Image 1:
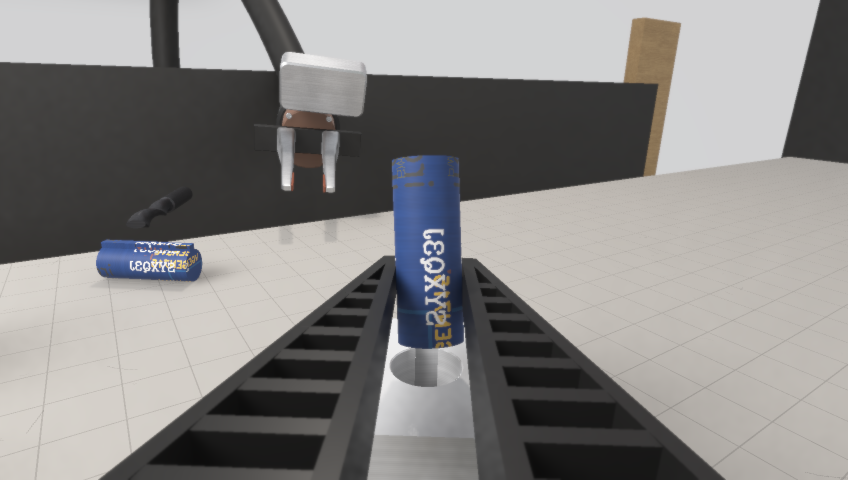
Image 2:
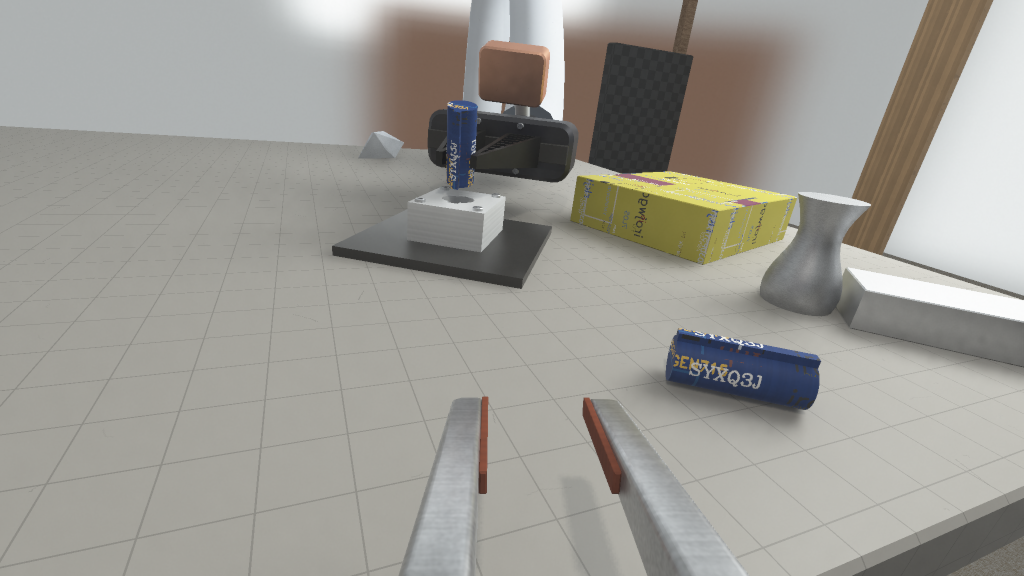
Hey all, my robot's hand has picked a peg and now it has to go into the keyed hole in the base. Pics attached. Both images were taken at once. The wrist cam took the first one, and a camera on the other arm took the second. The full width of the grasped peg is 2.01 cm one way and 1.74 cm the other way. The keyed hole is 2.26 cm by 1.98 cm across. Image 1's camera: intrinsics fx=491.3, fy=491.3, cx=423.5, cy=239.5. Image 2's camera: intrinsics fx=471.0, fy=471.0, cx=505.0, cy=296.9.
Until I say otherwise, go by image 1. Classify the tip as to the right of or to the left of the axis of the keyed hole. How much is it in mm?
1.0 mm right
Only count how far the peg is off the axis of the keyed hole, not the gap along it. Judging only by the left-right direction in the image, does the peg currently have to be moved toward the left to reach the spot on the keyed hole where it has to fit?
Yes
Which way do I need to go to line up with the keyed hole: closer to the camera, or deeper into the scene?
Deeper into the scene.
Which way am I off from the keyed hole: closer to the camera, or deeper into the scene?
Closer to the camera.
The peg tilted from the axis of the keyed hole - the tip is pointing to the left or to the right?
right
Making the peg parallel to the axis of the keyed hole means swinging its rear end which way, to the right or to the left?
right
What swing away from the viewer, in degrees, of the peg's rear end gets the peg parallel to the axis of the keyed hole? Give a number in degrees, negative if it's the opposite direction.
-16
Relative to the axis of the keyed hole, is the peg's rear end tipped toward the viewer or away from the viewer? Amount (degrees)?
16 degrees away
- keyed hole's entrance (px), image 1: (426, 365)
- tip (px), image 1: (431, 340)
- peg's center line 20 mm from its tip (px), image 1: (428, 264)
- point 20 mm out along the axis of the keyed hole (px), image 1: (428, 299)
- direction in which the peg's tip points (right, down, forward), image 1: [0.03, 1.00, 0.02]
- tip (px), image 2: (460, 181)
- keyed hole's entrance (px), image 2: (458, 199)
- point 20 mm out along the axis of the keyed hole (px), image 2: (460, 166)
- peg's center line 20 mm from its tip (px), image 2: (461, 151)
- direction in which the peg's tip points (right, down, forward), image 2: [-0.09, 0.76, 0.64]
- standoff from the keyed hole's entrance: 10.3 mm
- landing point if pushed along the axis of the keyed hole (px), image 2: (459, 197)
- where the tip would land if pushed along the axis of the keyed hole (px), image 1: (429, 374)
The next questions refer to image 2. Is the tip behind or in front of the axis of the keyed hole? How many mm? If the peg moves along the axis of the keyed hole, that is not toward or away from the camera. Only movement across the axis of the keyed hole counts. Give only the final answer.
4.7 mm behind
